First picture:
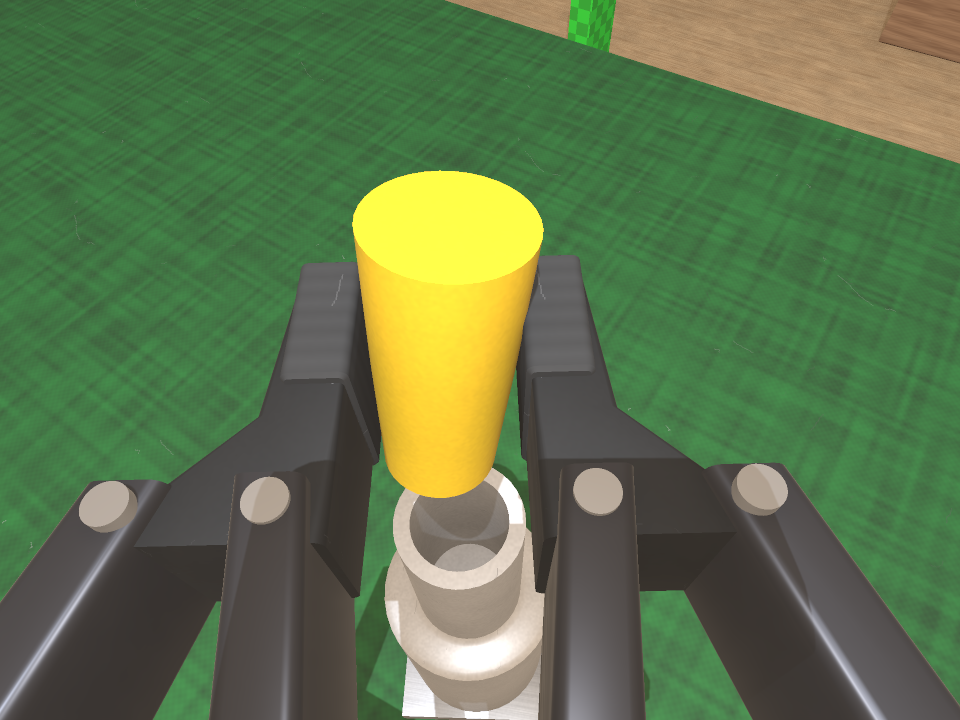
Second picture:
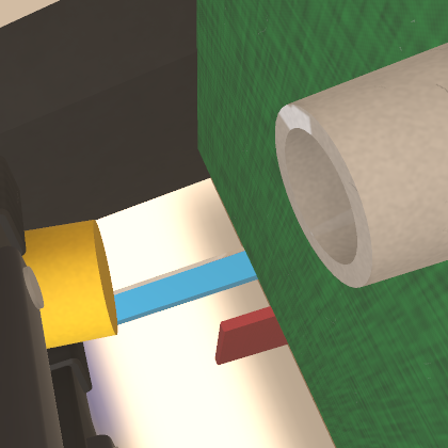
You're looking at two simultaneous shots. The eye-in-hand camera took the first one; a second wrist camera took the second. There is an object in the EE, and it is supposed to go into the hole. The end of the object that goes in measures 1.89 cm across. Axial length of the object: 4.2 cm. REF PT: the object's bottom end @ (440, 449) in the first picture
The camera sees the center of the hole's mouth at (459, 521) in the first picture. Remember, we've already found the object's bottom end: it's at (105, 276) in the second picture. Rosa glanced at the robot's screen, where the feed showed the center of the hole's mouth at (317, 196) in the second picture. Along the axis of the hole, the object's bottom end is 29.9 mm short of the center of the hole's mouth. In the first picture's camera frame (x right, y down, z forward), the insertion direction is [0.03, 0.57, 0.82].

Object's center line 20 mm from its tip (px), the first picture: (443, 362)
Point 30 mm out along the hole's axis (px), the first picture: (448, 451)
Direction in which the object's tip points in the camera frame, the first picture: [-0.07, 0.67, 0.74]
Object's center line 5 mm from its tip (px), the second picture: (72, 282)
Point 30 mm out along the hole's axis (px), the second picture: (103, 271)
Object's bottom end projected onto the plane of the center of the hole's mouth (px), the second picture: (317, 203)
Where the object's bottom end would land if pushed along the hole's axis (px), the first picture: (452, 519)

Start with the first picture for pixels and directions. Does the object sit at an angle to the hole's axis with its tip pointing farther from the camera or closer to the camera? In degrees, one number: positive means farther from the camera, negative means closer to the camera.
-7

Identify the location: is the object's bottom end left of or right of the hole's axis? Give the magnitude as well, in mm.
1 mm left

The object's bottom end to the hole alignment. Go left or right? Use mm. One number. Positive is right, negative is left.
1

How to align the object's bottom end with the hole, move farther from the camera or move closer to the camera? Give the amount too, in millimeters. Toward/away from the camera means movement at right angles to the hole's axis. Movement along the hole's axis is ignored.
1 mm closer

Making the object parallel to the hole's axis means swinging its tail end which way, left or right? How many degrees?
7° left
